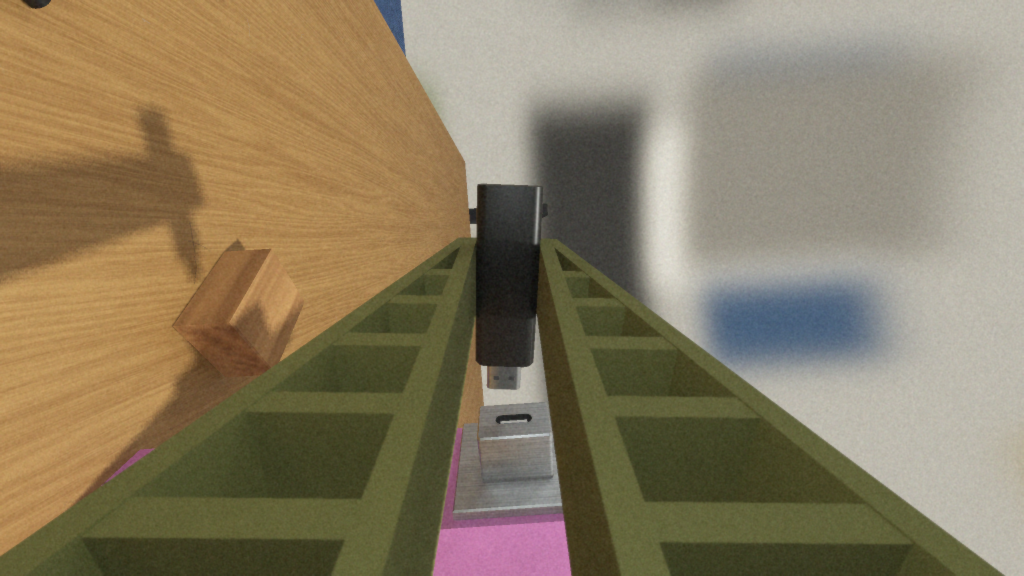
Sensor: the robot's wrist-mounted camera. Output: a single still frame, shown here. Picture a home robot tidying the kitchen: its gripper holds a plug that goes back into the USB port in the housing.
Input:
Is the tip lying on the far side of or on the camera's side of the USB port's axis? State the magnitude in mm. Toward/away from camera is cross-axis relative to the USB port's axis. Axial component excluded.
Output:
Far side, 2.5 mm

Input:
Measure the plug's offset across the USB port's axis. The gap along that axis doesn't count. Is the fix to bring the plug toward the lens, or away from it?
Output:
Toward the lens, 2.5 mm.

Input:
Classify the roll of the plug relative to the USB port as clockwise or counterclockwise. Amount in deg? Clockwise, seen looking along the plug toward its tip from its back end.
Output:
Clockwise, 1°

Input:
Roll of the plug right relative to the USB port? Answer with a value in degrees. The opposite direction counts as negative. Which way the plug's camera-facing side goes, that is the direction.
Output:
-1

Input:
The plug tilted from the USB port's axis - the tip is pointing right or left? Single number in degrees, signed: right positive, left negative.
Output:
-6

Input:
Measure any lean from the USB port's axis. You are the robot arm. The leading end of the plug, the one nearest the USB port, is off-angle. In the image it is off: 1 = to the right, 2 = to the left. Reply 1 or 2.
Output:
2

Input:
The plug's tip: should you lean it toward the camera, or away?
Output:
away

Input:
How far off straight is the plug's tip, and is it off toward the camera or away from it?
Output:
5°, toward the camera
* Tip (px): (503, 387)
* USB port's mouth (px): (513, 418)
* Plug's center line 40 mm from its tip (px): (509, 225)
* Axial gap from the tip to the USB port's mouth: 7.9 mm
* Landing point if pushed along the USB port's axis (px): (505, 412)
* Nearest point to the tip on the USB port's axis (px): (511, 393)
